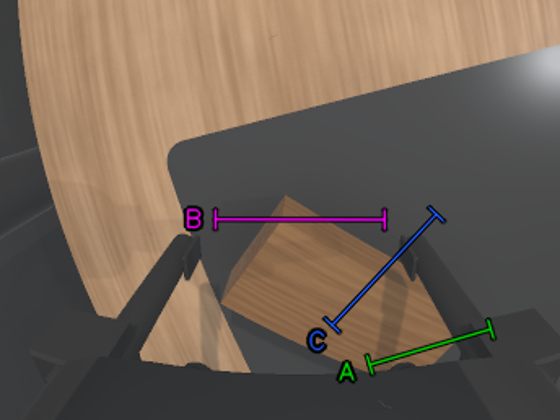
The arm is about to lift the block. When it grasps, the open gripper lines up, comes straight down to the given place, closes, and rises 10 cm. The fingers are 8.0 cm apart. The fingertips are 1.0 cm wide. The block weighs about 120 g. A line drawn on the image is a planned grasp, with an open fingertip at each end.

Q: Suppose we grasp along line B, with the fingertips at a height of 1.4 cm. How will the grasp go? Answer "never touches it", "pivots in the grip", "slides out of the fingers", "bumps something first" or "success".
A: slides out of the fingers
